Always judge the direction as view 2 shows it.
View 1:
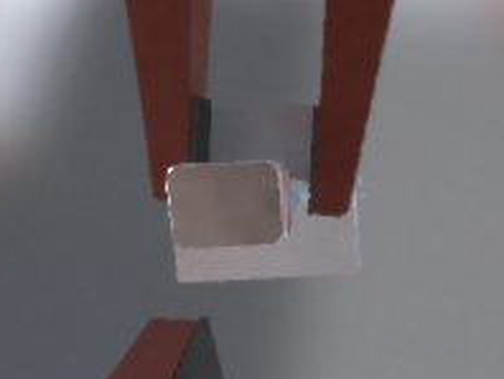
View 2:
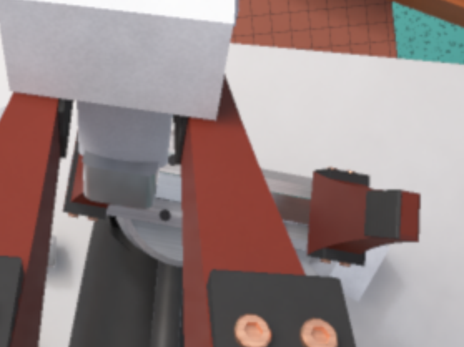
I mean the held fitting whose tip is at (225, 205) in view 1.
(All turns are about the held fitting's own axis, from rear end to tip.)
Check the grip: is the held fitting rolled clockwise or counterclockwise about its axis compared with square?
clockwise

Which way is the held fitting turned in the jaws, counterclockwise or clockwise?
clockwise
